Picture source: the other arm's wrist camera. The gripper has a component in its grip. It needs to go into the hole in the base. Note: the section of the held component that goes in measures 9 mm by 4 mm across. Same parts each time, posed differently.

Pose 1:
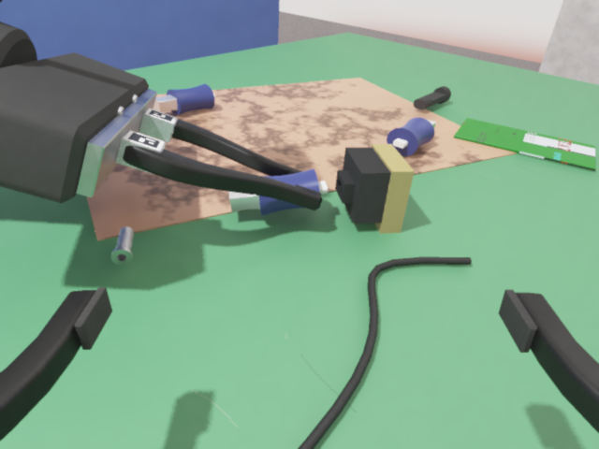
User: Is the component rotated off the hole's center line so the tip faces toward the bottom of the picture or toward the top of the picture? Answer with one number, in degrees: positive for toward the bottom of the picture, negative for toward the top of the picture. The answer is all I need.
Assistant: -6
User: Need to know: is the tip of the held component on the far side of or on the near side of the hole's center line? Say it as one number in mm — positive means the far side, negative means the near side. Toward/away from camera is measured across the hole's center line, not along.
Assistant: 5
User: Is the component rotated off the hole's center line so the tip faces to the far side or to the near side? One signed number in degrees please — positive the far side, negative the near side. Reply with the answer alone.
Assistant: -4
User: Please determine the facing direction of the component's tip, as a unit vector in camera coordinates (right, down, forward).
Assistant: [0.99, -0.14, 0.10]
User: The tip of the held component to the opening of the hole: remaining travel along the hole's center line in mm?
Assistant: 6 mm

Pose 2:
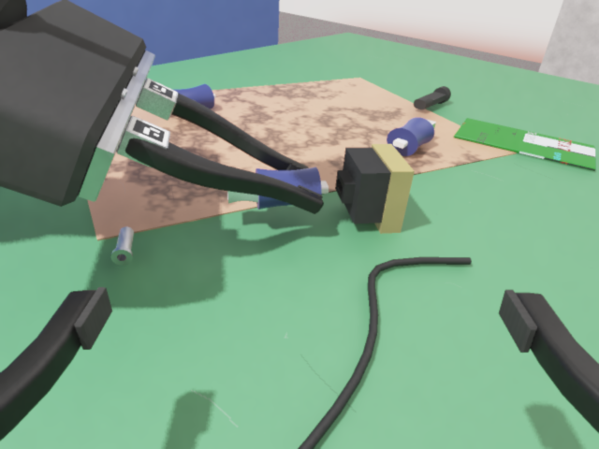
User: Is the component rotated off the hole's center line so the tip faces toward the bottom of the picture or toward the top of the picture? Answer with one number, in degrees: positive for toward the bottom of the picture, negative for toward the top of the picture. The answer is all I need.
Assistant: 0
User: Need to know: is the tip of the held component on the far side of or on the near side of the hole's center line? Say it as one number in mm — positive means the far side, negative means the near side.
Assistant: 0
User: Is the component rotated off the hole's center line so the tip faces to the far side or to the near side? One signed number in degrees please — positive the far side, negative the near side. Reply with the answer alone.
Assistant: 0
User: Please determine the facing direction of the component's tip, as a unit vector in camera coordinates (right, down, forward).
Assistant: [0.98, -0.04, 0.17]
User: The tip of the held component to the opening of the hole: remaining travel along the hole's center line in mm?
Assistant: 7 mm

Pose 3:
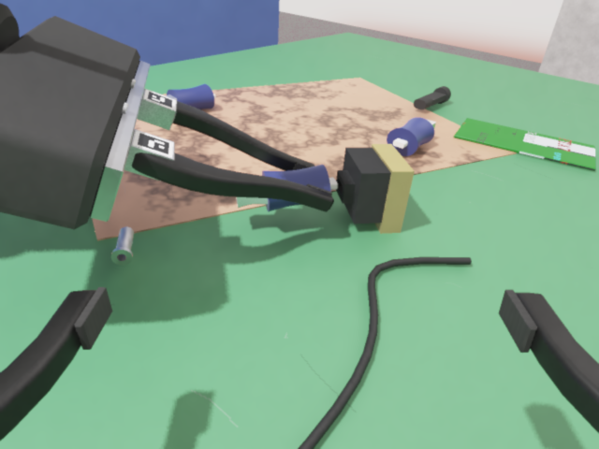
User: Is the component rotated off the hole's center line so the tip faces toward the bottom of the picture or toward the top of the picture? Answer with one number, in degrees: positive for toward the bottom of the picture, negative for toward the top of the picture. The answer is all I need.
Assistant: -5
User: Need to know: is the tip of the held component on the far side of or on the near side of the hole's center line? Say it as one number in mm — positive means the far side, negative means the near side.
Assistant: -3
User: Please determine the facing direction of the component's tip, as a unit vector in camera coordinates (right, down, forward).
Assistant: [0.98, -0.13, 0.17]
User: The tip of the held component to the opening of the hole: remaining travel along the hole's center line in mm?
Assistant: 3 mm

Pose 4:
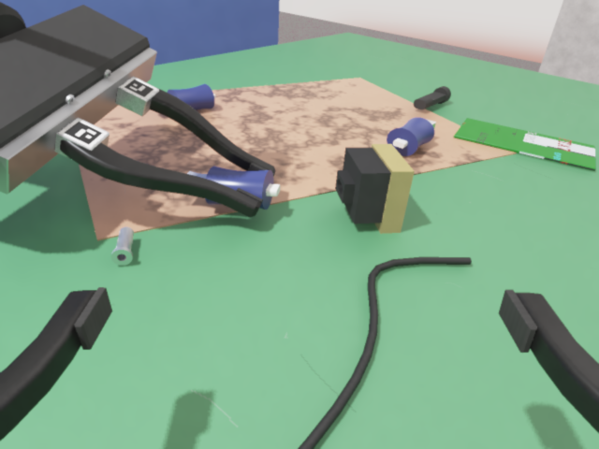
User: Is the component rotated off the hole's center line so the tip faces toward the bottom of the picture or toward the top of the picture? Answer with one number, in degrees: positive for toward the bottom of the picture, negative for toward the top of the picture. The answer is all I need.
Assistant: 6
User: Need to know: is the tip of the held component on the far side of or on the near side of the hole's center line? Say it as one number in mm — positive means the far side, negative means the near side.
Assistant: 5
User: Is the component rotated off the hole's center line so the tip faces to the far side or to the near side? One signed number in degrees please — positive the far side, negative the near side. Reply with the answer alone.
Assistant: -21
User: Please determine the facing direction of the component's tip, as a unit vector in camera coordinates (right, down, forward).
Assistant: [0.98, 0.09, -0.17]
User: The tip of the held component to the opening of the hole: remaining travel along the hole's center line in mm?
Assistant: 33 mm

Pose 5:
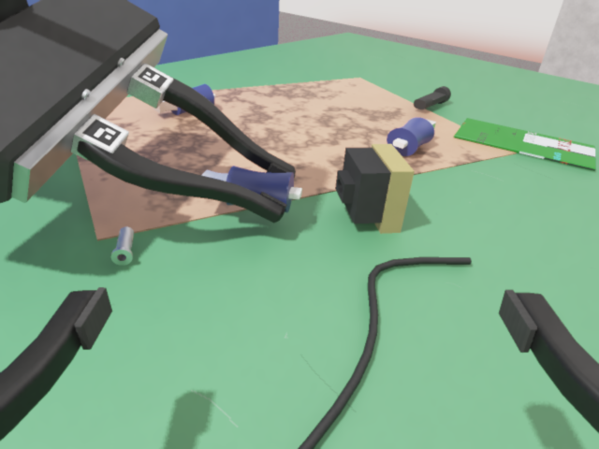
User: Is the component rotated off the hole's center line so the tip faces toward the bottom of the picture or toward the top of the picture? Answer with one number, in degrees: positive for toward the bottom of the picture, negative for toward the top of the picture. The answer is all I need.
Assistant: 9
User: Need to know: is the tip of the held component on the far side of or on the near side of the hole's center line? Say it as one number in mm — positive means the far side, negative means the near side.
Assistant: -4
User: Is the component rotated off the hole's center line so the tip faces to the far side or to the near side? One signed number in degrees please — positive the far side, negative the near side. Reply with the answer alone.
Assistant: -16
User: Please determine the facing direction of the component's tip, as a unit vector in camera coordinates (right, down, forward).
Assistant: [0.99, 0.13, -0.10]
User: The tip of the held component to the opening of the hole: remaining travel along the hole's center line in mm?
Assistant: 22 mm

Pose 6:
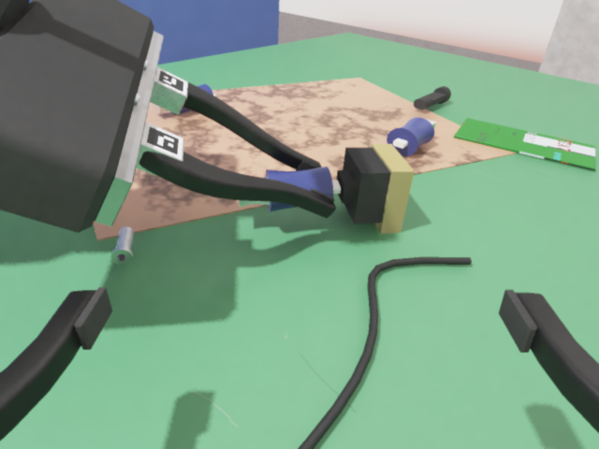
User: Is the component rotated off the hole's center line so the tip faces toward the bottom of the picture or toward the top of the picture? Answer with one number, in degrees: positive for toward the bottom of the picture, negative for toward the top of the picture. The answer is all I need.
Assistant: -2
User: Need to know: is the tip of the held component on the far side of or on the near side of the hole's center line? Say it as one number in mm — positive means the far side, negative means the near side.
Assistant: -5
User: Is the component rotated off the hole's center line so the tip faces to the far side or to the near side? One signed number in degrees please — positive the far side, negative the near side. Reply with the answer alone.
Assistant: -1
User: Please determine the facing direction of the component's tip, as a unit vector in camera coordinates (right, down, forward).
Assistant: [0.99, -0.07, 0.15]
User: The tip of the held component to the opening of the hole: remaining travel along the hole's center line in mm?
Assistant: 2 mm

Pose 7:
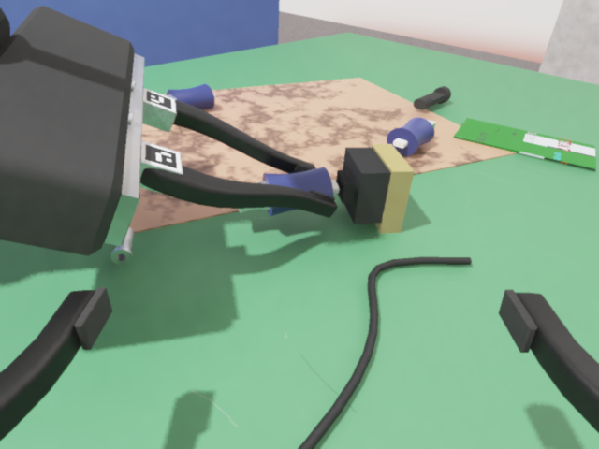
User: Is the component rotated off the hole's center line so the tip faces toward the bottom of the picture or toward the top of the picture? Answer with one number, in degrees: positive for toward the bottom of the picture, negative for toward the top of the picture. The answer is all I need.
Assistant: -5
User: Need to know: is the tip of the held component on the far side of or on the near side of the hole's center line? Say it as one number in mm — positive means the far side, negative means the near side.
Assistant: -4
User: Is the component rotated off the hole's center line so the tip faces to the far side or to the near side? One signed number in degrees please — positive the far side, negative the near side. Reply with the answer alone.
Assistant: 3
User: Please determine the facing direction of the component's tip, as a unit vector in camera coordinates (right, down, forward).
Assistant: [0.97, -0.13, 0.22]
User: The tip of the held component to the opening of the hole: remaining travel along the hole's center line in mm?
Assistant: 3 mm

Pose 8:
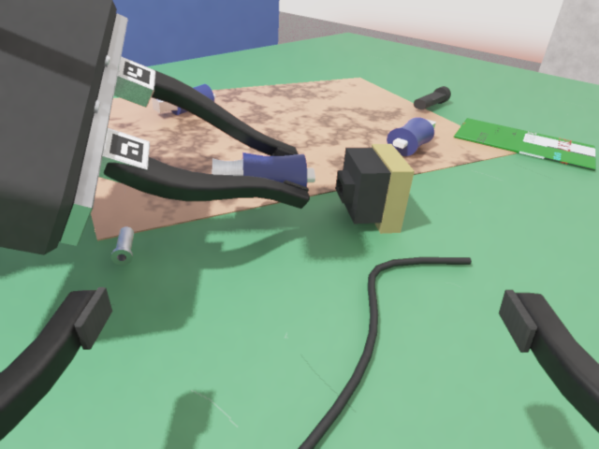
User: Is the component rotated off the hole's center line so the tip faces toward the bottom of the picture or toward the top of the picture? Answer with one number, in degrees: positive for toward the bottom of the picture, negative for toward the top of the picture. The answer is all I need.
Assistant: 2
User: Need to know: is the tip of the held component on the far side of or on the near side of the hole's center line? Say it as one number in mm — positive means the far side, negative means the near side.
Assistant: -3
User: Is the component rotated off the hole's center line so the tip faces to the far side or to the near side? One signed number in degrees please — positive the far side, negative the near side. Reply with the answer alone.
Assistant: -1
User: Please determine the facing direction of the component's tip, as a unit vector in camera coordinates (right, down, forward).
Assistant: [0.99, 0.00, 0.16]
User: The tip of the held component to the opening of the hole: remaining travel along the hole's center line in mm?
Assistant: 15 mm
